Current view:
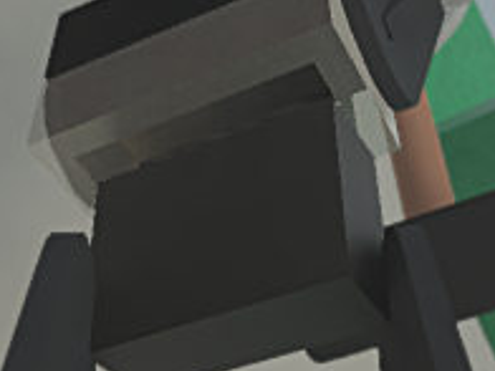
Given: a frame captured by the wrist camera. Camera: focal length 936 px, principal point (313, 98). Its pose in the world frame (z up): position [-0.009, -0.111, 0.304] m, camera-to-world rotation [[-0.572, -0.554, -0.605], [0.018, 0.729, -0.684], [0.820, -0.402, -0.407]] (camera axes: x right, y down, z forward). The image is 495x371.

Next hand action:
Tilt the grasped workpiece's rear end 8 degrees towards the camera, pivoting on its leading end. Shift the grasped workpiece 2.2 mm left and 1.2 mm away from the camera. Then push it straight in.
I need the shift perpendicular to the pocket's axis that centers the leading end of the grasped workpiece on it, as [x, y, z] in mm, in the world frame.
[0.5, 0.2, -2.5]
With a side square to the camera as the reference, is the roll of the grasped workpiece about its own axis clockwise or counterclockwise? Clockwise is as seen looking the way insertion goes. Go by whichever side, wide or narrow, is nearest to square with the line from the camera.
Counterclockwise
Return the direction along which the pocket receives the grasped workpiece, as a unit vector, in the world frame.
[-0.07, -0.99, -0.11]
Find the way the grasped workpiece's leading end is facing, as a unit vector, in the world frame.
[0.04, -1.00, -0.02]
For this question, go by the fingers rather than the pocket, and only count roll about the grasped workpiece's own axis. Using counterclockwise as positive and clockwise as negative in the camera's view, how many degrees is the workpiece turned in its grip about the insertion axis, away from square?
+29°
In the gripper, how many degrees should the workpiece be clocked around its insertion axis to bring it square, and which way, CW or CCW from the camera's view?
29° CW
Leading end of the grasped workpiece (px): (235, 166)
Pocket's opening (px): (216, 148)
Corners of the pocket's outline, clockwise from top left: (74, 157), (313, 61), (358, 138), (132, 223)
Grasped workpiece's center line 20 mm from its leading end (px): (236, 323)
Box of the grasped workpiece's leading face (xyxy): [98, 94, 374, 228]
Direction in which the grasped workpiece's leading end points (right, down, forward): [-0.06, -0.74, 0.67]
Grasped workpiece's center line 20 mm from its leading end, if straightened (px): (236, 307)
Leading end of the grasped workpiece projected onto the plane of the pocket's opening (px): (235, 140)
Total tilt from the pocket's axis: 8 degrees
